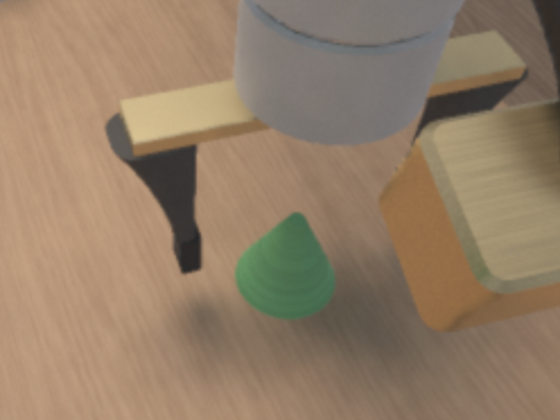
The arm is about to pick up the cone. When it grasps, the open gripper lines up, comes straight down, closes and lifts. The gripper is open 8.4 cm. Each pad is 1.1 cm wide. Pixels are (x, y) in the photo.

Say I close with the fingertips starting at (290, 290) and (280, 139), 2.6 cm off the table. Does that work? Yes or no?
Yes
